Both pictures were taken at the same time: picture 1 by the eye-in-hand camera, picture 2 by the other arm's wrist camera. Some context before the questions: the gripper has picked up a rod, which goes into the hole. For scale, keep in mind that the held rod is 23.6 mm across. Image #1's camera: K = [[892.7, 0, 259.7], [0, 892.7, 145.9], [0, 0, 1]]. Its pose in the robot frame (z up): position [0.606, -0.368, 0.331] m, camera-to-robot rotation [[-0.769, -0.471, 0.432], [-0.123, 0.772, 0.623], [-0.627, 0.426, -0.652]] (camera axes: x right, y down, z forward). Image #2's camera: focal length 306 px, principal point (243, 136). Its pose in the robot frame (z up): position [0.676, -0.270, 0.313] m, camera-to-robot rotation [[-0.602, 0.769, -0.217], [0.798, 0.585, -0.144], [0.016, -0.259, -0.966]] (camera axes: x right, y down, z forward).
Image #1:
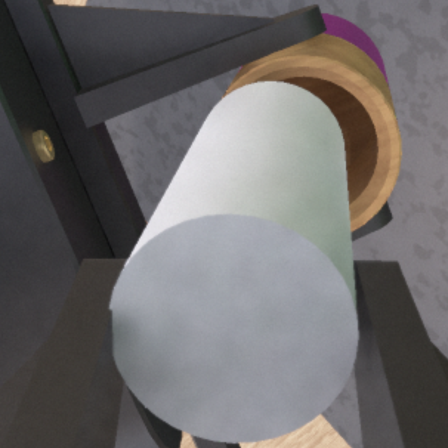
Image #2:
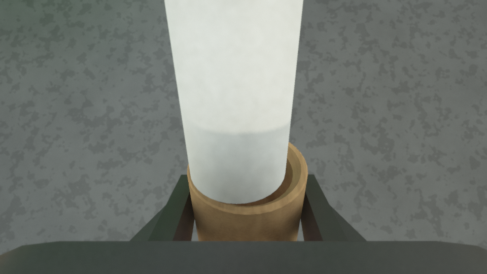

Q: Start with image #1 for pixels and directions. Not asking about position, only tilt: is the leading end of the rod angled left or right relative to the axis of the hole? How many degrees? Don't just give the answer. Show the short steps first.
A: Leading end at (271, 153)
50 mm back along its center line: (243, 280)
If it were straight, that would be at (233, 280)
The difference has a component of 9.3 px right
At about 9.36 px/mm, that's 9.3 / 9.36 = 1.0 mm
Its rear end leans asin(1.0 / 50) = 1° that way, so its leading end points left
So: 1 deg left
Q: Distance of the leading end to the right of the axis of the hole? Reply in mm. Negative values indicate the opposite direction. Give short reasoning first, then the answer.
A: Leading end at (271, 153), hole at (303, 152)
Gap along the axis ≈ 3.3 mm
Pushed straight in, it lands at (272, 147)
Its miss has a component of 30.5 px left
Scale that way ≈ 6.1 px/mm
Offset = 30.5 / 6.1 = 5.0 mm
So: -5.0
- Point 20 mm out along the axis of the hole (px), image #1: (296, 190)
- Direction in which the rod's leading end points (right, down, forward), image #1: [0.07, -0.26, 0.96]
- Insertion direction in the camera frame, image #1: [0.09, -0.26, 0.96]
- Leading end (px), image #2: (237, 167)
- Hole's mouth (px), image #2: (247, 165)
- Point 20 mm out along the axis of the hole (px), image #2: (247, 100)
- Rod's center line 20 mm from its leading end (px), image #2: (236, 97)
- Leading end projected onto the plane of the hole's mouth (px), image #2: (238, 176)
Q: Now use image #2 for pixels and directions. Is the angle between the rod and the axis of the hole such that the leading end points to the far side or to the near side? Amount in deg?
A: 1 deg to the near side
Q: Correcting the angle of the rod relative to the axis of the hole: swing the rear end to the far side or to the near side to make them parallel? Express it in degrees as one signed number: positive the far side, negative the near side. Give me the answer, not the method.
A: -1
